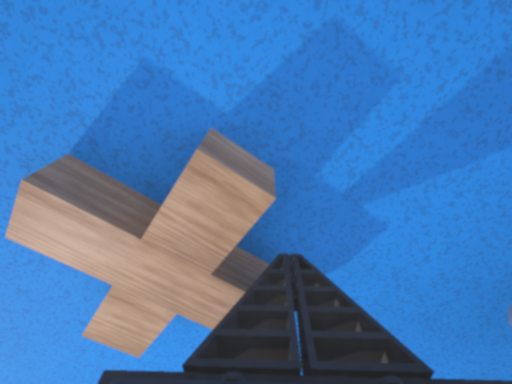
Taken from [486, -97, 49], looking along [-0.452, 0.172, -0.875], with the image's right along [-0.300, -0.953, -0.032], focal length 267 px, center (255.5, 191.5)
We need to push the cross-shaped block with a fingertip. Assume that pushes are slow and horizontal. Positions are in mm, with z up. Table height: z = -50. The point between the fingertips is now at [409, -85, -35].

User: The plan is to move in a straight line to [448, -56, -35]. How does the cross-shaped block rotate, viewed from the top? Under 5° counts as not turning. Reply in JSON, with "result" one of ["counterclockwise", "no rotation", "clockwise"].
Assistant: {"result": "counterclockwise"}
